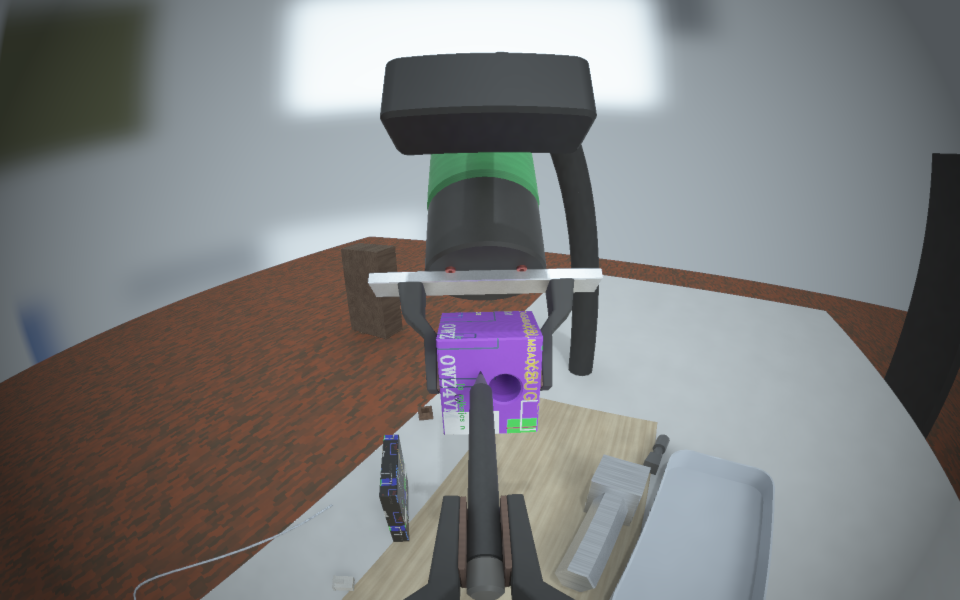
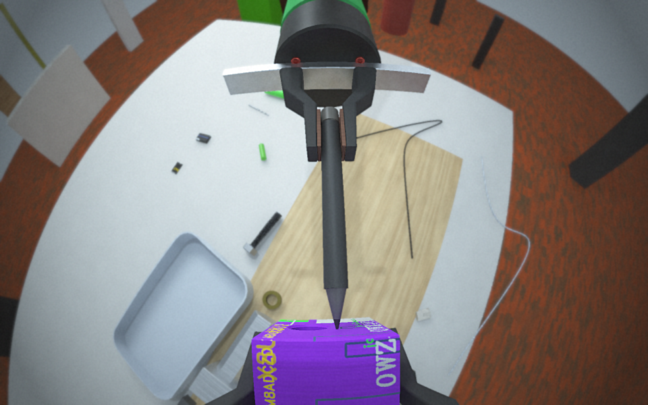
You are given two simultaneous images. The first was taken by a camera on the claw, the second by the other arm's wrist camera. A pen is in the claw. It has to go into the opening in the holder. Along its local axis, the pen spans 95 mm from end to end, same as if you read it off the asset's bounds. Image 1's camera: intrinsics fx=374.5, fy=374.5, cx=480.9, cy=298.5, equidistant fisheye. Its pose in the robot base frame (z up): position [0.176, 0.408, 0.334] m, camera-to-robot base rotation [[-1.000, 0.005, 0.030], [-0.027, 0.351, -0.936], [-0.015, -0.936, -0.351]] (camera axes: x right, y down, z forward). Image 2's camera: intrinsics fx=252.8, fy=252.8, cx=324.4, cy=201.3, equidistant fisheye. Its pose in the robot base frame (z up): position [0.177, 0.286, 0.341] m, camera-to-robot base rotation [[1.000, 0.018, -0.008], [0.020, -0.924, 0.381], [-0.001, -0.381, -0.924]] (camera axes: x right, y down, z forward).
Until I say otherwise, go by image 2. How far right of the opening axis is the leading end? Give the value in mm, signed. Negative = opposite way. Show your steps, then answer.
Leading end at (337, 329), opening at (308, 327)
Gap along the axis ≈ 0.4 mm
Pushed straight in, it lands at (337, 330)
Its miss has a component of 28.1 px right
Scale that way ≈ 2.82 px/mm
Offset = 28.1 / 2.82 = 10.0 mm
Answer: +10.0
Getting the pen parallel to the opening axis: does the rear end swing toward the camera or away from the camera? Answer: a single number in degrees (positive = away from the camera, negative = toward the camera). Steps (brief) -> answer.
If it were straight, the pen would be seen about 81° from end-on
It's seen about 85° from end-on
Its rear end leans 85 - 81 = 4° away from the camera, so its leading end points toward the camera
Answer: -4
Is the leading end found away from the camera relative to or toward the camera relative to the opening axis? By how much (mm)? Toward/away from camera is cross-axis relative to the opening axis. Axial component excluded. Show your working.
Image 2: leading end at (337, 329), opening at (308, 327)
Image 1: leading end at (480, 372), opening at (504, 389)
Let g be the gap along the axis, d the offset away from image 2's camera, and s the offset to the right in image 2
s ≈ 10.0 mm
In image 2 it looks -1.0 mm out along the axis: 0.99 g + 0.15 d - 0.01 s = -1.0
In image 1 it looks -8.5 mm out along the axis: 0.53 g + 0.84 d - 0.1 s = -8.5
Solving: g = 0.5 mm, d = -9.2 mm
Answer: Toward, 9.2 mm
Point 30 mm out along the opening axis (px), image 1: (510, 432)
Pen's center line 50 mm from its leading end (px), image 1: (482, 460)
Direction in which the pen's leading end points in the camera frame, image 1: [-0.01, -0.37, 0.93]
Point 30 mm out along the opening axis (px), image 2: (307, 249)
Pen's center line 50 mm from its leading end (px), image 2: (332, 194)
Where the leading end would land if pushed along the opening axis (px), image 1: (480, 371)
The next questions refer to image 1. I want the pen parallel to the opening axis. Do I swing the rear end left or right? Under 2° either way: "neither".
neither
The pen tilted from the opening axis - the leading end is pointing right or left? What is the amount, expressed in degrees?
Right, 1°
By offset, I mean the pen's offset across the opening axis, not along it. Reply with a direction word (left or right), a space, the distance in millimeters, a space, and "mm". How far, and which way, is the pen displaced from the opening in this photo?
left 9.4 mm
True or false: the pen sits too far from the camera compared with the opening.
False
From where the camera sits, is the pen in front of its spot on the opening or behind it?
in front
